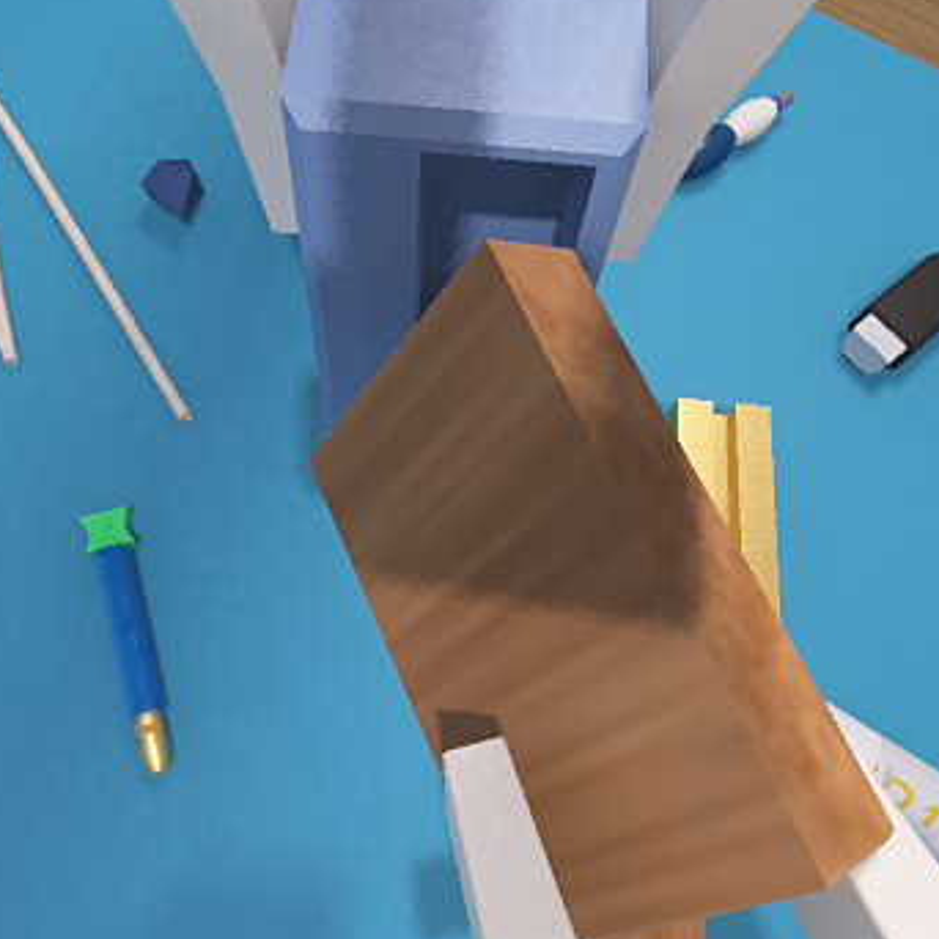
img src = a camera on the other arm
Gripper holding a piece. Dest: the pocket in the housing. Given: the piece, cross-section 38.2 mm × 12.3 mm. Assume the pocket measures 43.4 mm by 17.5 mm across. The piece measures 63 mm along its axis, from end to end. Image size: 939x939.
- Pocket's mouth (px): [487, 299]
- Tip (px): [424, 360]
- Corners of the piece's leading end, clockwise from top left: [483, 238], [559, 248], [382, 447], [313, 452]
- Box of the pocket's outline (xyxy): [412, 151, 597, 401]
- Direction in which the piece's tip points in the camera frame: [-0.39, -0.88, 0.28]
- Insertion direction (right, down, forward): [0.08, -0.93, 0.37]
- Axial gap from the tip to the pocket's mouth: 11.8 mm
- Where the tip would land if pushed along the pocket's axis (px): [432, 275]
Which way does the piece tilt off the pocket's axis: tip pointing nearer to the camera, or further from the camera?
Nearer
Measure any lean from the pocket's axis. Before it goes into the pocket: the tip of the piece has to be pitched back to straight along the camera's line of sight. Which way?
Away from the lens
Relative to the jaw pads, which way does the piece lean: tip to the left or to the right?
Left
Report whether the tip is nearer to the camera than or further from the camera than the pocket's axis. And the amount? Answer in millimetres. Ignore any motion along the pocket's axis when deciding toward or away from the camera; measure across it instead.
Nearer, 3.7 mm
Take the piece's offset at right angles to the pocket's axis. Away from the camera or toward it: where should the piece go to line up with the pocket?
Away from it
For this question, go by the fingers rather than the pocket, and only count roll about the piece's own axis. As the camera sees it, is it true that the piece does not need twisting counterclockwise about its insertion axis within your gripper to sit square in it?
No
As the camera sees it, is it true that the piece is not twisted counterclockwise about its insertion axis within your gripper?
Yes
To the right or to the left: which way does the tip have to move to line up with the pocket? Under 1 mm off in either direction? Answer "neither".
Right
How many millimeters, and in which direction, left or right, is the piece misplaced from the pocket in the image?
6.7 mm, left
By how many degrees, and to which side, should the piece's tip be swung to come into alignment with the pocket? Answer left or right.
28 degrees, right
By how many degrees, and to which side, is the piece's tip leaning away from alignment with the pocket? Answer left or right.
28 degrees, left
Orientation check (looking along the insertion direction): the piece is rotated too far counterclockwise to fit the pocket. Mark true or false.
False
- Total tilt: 28 degrees
